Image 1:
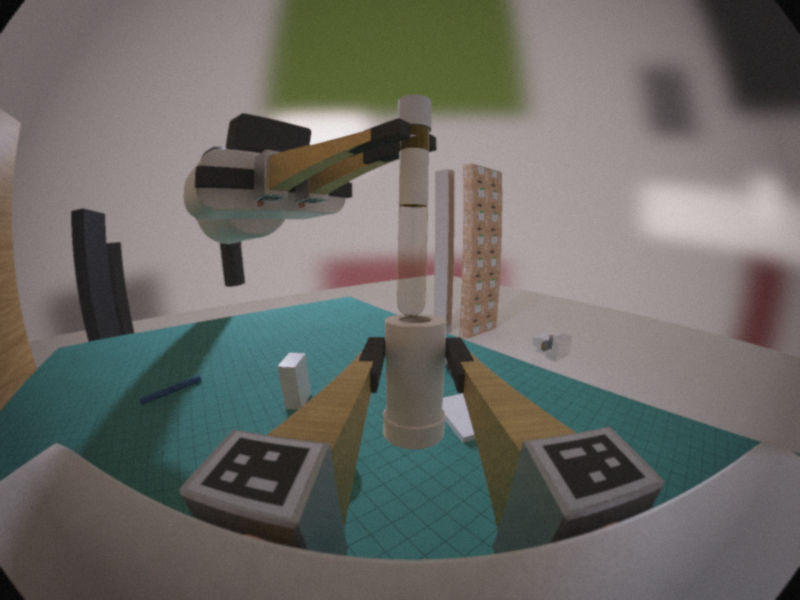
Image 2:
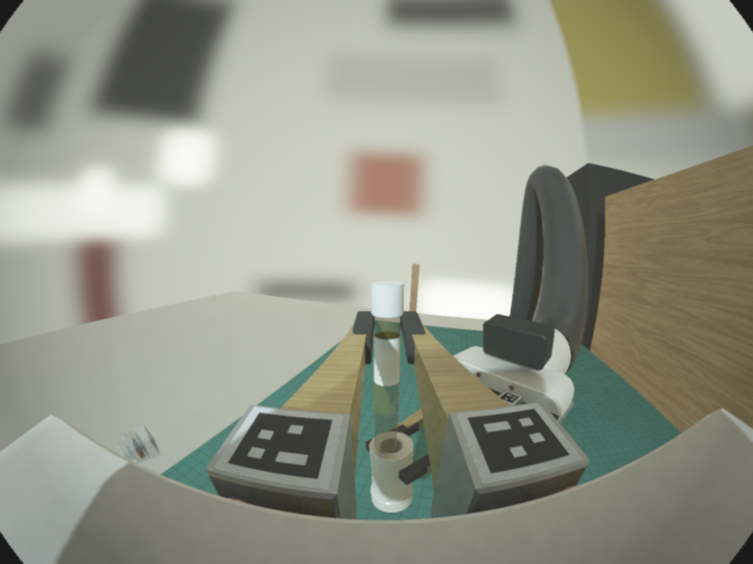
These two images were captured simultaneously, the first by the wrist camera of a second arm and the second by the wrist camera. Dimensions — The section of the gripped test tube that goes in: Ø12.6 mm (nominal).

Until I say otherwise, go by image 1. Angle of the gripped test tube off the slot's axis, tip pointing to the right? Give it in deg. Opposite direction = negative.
-1
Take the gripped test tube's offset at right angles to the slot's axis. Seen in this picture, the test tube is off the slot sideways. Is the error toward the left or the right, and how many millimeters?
Toward the left, 2 mm
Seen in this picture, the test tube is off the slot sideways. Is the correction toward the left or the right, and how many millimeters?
Toward the right, 2 mm
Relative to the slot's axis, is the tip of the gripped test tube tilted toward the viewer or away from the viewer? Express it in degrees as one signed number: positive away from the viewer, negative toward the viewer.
4
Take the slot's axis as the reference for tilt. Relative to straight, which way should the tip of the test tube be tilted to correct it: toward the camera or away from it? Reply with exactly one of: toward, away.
toward
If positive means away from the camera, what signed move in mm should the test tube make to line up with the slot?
-6 mm
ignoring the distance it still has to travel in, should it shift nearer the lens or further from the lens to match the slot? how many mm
nearer the lens, 6 mm
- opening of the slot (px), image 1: (415, 319)
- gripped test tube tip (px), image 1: (410, 316)
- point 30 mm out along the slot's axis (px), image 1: (416, 248)
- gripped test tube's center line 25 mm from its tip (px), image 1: (412, 260)
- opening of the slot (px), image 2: (391, 444)
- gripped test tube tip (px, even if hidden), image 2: (385, 450)
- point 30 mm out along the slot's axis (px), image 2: (390, 406)
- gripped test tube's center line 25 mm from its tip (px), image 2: (386, 417)
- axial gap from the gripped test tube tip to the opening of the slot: 0.0 cm
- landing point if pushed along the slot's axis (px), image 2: (385, 450)
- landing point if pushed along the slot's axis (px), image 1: (410, 316)
